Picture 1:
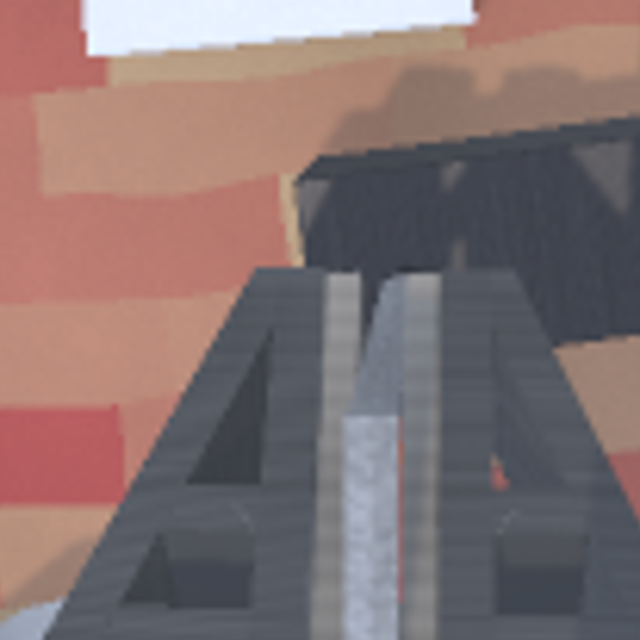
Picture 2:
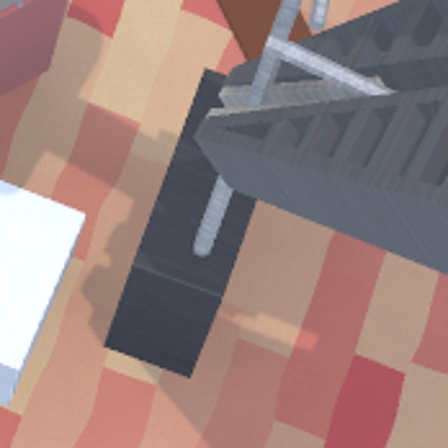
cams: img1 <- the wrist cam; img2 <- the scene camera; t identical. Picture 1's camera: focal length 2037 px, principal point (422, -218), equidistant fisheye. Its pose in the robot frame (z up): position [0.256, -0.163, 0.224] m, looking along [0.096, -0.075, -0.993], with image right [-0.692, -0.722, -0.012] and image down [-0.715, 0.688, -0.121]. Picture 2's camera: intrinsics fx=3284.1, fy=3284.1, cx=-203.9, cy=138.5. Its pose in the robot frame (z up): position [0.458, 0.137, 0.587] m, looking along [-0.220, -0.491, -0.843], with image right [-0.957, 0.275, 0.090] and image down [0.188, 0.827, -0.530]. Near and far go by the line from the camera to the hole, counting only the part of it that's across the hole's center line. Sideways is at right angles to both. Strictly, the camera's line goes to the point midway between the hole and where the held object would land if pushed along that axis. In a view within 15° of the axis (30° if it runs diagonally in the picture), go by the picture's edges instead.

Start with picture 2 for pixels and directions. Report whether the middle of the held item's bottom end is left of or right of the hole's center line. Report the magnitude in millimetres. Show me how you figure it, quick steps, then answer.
Tip at (200, 249), hole at (200, 246)
Gap along the axis ≈ 0.2 mm
Pushed straight in, it lands at (200, 250)
Its miss has a component of 1.5 px right
Scale that way ≈ 5.08 px/mm
Offset = 1.5 / 5.08 = 0.3 mm
=> 0.3 mm right

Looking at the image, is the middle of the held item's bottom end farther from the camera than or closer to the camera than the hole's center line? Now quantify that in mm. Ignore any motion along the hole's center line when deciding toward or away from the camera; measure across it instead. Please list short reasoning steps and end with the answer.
Tip at (200, 249), hole at (200, 246)
Gap along the axis ≈ 0.2 mm
Pushed straight in, it lands at (200, 250)
Its miss has a component of 3.7 px closer to the camera
Scale that way ≈ 4.25 px/mm
Offset = 3.7 / 4.25 = 0.9 mm
=> 0.9 mm closer

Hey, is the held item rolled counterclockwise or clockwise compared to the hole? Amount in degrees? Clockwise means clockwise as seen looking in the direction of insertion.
Hard to tell from this view: probably between 33° clockwise and 5° counterclockwise. A closer look or another angle would help.

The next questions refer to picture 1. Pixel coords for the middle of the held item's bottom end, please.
(399, 291)

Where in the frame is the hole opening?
(408, 287)

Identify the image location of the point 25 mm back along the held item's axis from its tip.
(392, 329)

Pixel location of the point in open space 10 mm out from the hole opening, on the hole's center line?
(406, 301)

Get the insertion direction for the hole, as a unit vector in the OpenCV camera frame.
[0.01, 0.12, 0.99]

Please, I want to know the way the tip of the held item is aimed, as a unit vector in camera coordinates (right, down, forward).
[0.01, 0.13, 0.99]

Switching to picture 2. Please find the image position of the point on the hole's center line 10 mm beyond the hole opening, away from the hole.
(210, 220)

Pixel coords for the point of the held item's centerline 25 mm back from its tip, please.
(225, 183)

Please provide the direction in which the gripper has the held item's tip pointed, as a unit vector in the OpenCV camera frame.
[-0.08, 0.53, 0.84]

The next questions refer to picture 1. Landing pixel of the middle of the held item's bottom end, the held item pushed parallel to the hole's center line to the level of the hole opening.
(399, 291)

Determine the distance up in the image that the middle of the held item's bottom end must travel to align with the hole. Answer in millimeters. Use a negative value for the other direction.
+0.4
